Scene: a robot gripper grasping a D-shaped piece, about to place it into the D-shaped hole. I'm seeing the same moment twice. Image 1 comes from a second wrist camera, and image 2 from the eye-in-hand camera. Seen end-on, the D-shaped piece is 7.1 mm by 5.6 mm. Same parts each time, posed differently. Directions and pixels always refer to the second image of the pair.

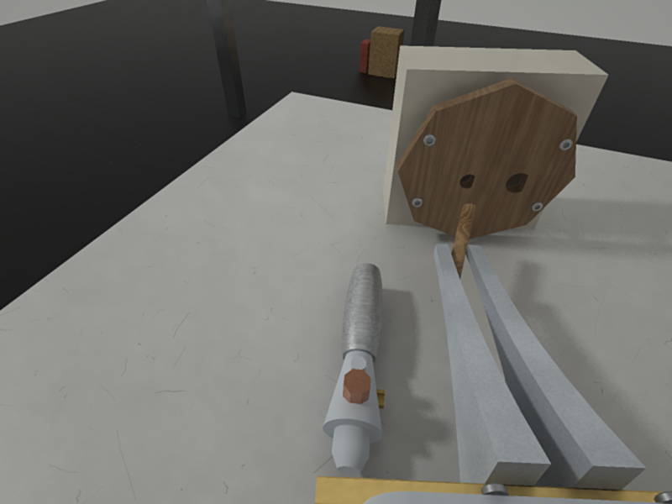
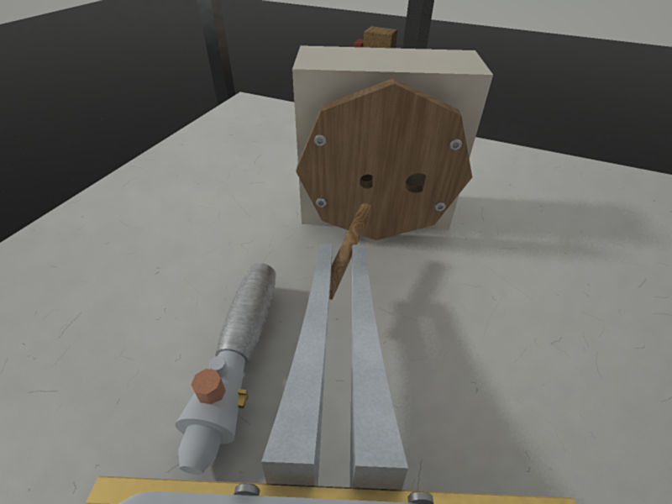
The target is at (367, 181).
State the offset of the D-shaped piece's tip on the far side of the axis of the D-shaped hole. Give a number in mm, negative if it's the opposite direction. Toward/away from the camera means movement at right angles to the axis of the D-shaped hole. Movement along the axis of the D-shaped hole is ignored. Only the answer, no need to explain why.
7
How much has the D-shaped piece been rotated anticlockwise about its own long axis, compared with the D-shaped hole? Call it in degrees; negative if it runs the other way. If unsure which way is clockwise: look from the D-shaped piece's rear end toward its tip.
0
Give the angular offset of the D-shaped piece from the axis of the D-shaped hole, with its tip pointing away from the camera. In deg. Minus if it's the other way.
-6

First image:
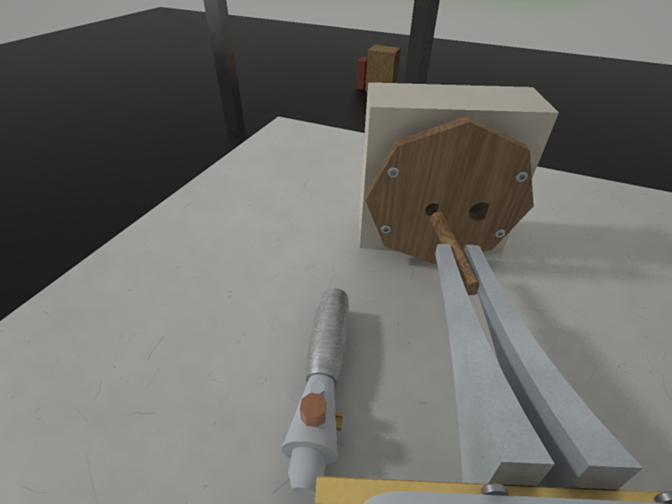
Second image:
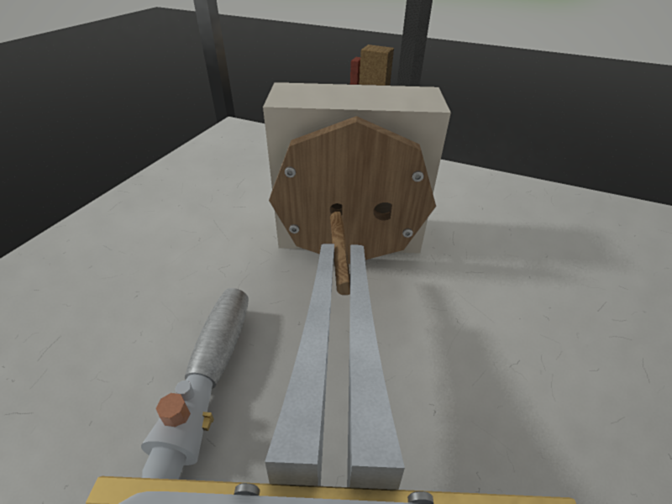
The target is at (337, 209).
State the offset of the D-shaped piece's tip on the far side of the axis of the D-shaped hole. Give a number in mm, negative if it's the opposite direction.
-2
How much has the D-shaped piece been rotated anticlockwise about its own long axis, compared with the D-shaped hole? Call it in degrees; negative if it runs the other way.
16
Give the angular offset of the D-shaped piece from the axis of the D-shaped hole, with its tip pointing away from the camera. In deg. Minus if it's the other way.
4

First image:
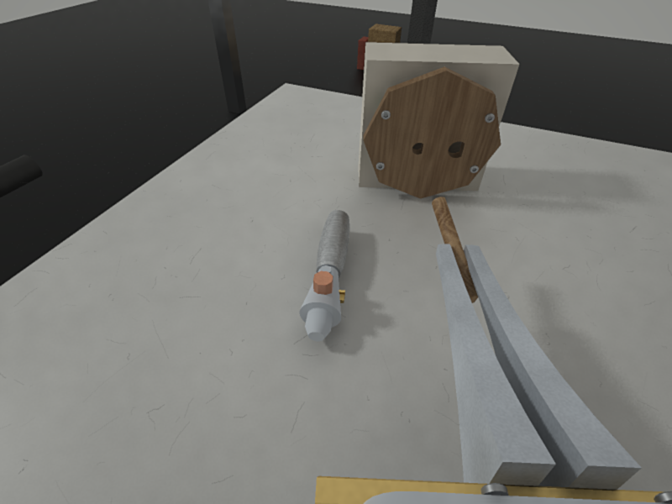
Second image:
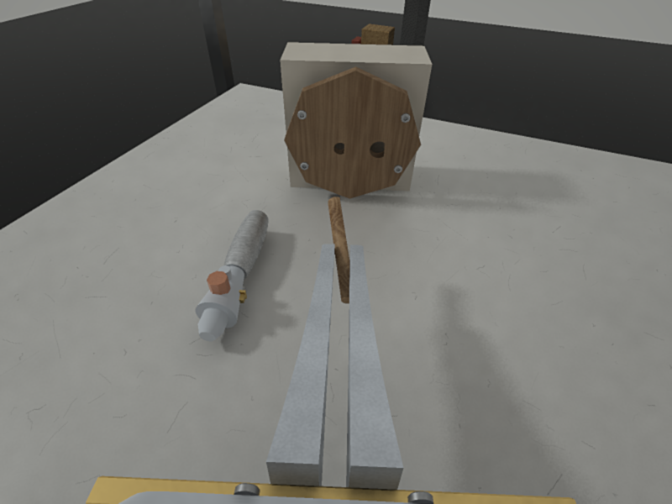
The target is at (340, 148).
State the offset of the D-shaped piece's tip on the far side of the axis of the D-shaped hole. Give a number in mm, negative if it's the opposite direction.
-11
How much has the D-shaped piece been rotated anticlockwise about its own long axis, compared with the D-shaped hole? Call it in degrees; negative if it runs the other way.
0
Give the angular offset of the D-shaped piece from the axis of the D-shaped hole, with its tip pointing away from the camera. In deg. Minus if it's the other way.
-14

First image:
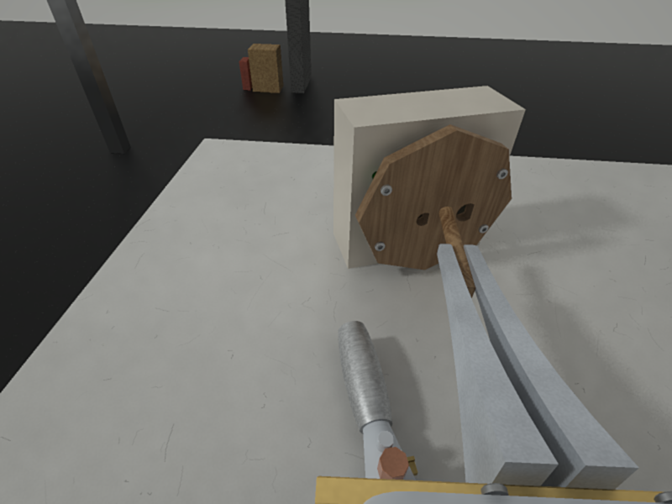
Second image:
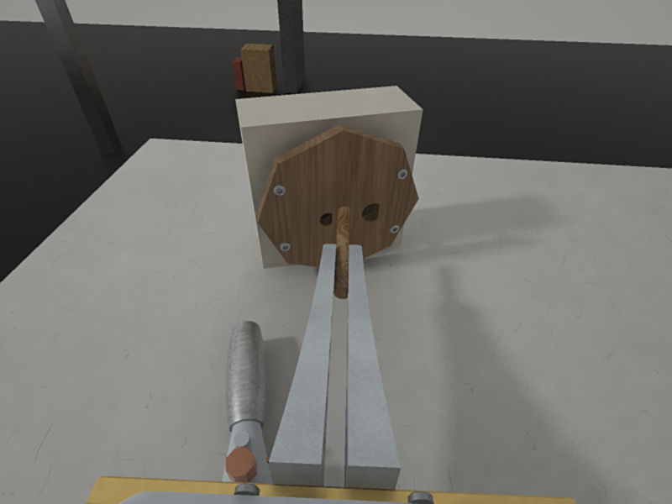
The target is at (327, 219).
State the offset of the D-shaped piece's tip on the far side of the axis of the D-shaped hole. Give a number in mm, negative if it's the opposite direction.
-5
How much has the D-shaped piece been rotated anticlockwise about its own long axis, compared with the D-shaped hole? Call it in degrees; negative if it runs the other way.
0
